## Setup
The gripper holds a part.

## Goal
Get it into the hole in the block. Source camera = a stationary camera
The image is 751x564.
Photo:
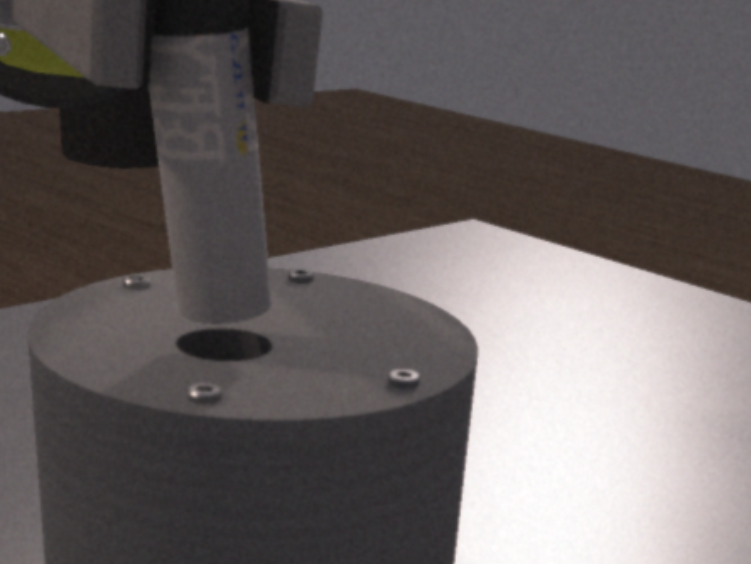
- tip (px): (225, 308)
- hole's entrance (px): (224, 344)
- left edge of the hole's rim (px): (175, 342)
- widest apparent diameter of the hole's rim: 97 px
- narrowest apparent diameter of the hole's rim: 33 px
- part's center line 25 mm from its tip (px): (211, 180)
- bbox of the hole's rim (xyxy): [175, 328, 272, 361]
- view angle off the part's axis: 70 degrees
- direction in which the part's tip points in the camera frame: [0.02, 0.87, 0.50]
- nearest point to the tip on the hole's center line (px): (224, 307)
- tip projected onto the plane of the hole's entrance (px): (225, 344)
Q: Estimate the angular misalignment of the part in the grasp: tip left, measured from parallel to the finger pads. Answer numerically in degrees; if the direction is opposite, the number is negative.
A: -11
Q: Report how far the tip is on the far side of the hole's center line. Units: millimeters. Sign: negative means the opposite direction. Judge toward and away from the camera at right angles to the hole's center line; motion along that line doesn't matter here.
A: -0.2
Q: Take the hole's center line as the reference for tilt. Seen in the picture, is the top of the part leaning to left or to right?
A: left
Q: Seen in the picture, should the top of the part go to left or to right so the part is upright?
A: right
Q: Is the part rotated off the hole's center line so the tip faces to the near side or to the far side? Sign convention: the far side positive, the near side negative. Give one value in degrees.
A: 2
